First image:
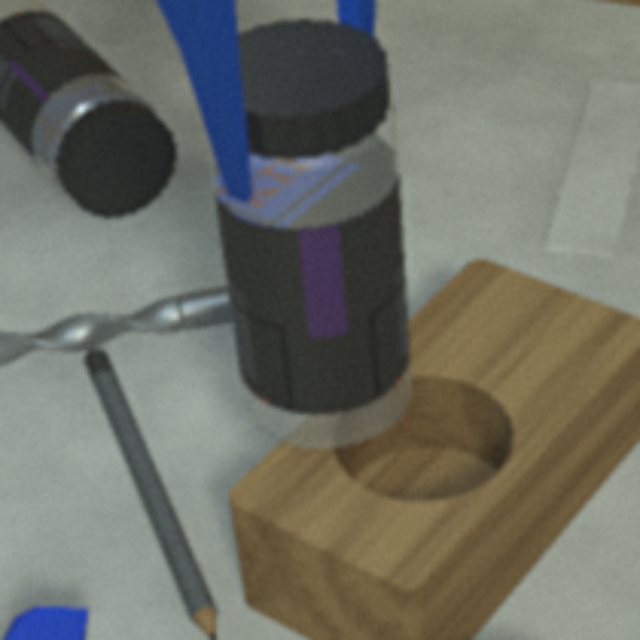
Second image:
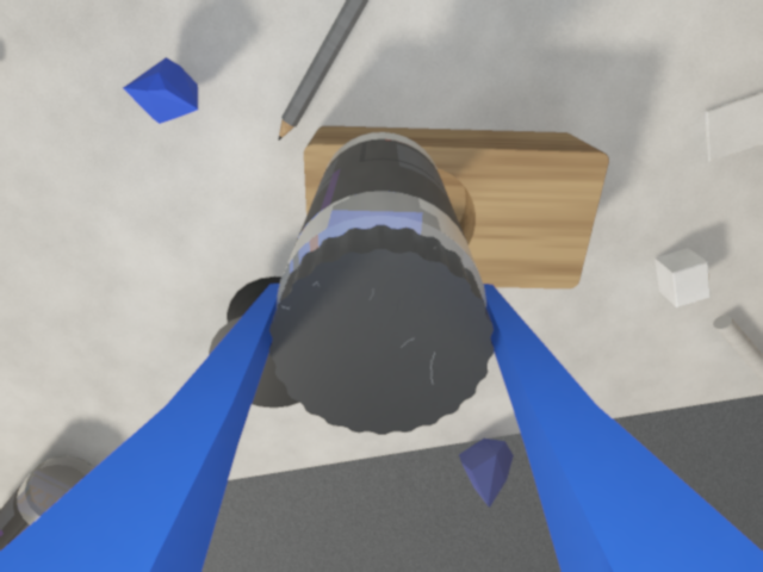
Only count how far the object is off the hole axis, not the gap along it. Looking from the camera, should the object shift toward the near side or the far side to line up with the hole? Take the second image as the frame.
Far side

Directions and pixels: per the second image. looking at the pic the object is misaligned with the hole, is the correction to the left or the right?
to the right

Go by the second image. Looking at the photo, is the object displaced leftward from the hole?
Yes

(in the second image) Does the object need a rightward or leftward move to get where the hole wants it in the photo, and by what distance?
Rightward, 13.6 mm
